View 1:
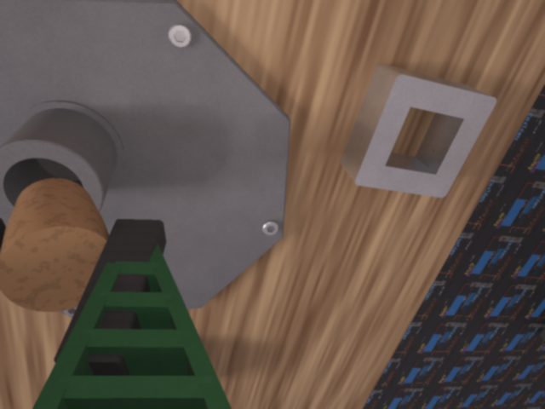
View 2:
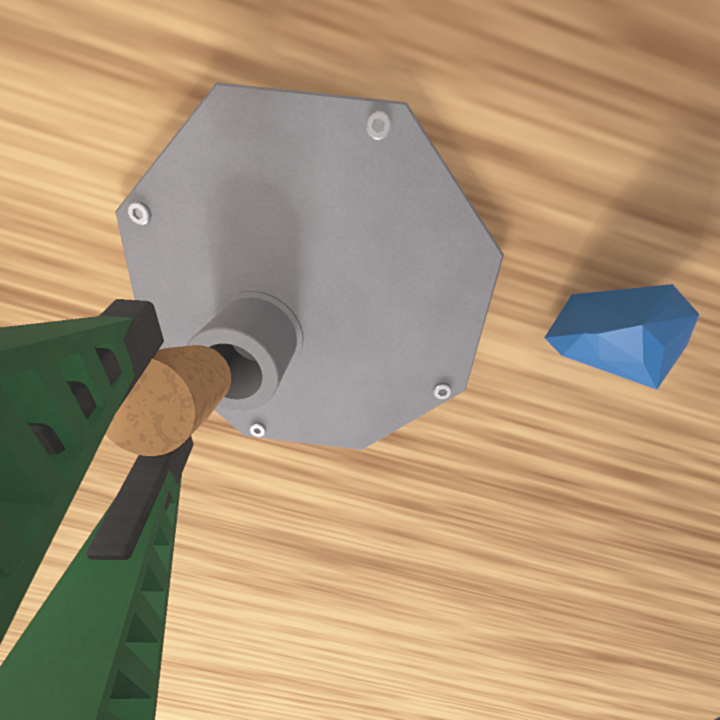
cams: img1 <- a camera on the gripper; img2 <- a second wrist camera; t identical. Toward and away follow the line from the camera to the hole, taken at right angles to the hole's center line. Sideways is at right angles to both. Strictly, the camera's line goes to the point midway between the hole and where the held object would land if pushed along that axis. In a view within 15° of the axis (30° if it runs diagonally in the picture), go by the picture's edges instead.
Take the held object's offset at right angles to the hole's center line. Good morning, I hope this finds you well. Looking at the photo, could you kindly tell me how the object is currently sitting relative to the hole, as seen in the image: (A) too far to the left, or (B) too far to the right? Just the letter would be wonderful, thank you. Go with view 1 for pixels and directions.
B
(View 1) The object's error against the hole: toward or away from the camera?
Toward
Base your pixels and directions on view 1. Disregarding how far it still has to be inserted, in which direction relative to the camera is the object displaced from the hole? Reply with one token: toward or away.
toward
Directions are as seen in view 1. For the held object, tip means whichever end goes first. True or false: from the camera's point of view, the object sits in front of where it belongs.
True
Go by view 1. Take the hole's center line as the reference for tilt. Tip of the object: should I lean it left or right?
Right.
